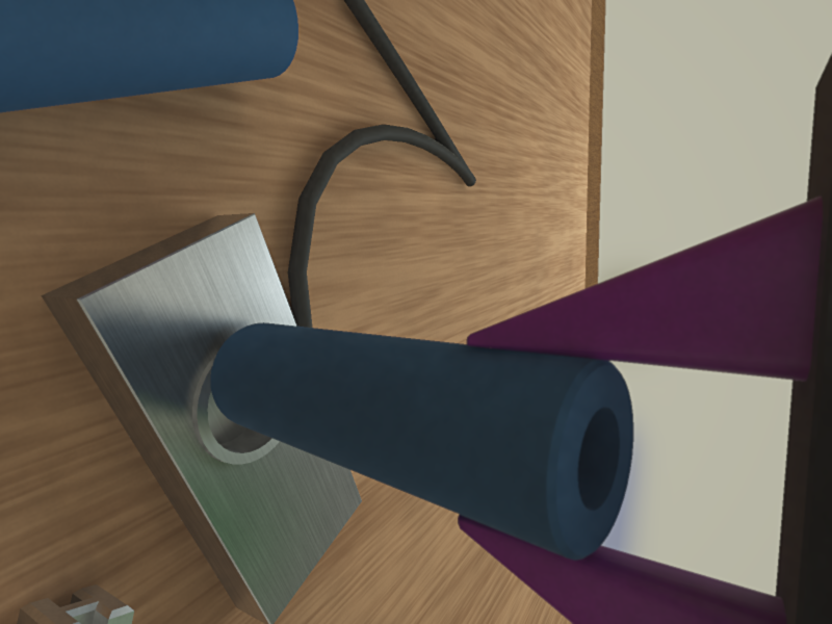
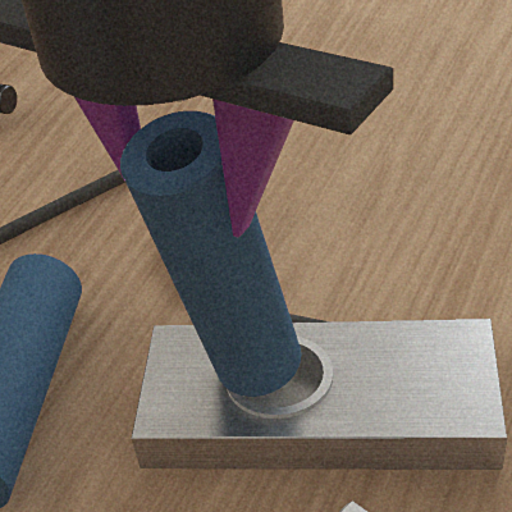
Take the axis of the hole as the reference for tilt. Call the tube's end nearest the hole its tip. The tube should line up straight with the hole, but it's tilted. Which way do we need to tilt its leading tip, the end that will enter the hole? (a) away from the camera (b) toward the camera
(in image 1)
b
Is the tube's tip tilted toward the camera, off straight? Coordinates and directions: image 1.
No.
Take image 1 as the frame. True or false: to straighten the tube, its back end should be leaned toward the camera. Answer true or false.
false
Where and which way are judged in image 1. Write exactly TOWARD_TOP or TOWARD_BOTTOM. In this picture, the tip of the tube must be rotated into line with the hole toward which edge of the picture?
TOWARD_BOTTOM
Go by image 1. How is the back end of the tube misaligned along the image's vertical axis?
Tilted down
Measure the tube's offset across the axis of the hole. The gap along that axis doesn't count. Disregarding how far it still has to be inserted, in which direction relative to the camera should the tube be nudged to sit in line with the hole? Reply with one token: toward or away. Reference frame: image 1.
away
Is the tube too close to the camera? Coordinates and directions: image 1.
Yes.
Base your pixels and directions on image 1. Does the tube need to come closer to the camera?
No.
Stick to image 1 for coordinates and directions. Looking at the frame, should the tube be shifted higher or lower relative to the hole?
Lower
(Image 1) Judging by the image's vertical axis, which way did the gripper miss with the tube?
Up
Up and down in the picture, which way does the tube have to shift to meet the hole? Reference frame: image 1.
Down
